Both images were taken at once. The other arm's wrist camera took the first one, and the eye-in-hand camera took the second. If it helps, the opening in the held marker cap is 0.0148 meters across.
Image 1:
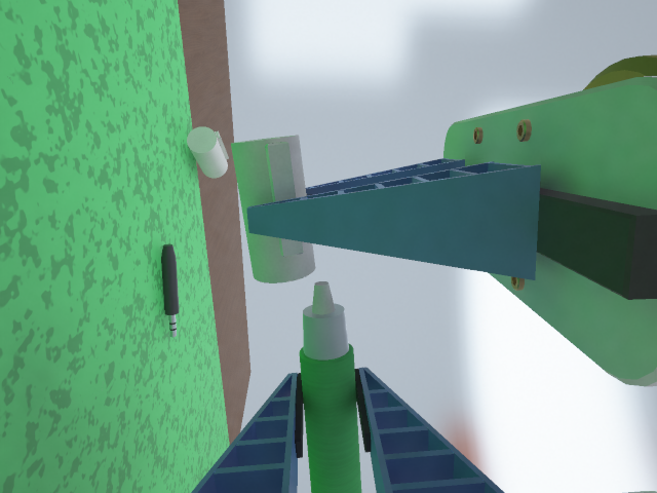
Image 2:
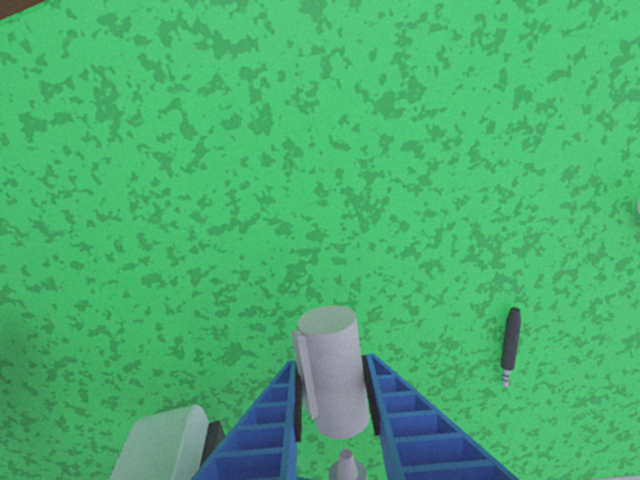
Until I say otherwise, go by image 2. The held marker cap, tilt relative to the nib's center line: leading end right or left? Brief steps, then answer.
Leading end at [342, 419]
30 mm back along its center line: [330, 343]
If it were straight, that would be at [336, 345]
The difference has a component of 5.7 px left
At about 3.11 px/mm, that's 5.7 / 3.11 = 1.8 mm
Its rear end leans asin(1.8 / 30) = 3° that way, so its leading end points right
Final answer: Right
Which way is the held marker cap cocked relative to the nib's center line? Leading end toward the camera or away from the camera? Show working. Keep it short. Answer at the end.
Leading end at [342, 419]
30 mm back along its center line: [330, 343]
If it were straight, that would be at [336, 345]
The difference has a component of 2.3 px away from the camera
At about 1.79 px/mm, that's 2.3 / 1.79 = 1.3 mm
Its rear end leans asin(1.3 / 30) = 2° that way, so its leading end points toward the camera
Final answer: Toward
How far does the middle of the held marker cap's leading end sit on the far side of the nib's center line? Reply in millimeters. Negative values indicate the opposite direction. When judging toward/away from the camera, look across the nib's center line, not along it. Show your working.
Image 2: leading end at [342, 419], nib at [345, 454]
Image 1: leading end at [284, 272], nib at [321, 283]
Let g be the gap along the axis, d the offset away from image 2's camera, and s the offset to the right in image 2
s ≈ -0.3 mm
In image 2 it looks 10.7 mm out along the axis: 0.68 g + 0.73 d = 10.7
In image 1 it looks 4.1 mm out along the axis: 0.95 g + 0.03 d + 0.3 s = 4.1
Solving: g = 4.1 mm, d = 10.9 mm
Final answer: 10.9
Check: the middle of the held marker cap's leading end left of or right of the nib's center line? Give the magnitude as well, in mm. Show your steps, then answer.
Leading end at [342, 419], nib at [345, 454]
Gap along the axis ≈ 4.2 mm
Pushed straight on, it lands at [342, 428]
Its miss has a component of 1.0 px left
Scale that way ≈ 2.98 px/mm
Offset = 1.0 / 2.98 = 0.3 mm
Final answer: Left, 0.3 mm
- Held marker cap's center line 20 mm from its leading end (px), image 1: [274, 206]
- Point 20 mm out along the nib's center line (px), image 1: [316, 217]
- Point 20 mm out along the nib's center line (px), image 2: [341, 404]
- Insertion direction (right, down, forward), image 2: [0.08, 0.94, 0.34]
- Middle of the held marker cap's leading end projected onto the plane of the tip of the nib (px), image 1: [285, 285]
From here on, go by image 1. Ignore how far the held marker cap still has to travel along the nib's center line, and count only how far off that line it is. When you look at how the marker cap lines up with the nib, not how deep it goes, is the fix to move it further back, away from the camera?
No
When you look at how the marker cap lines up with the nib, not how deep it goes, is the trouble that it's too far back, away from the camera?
Yes
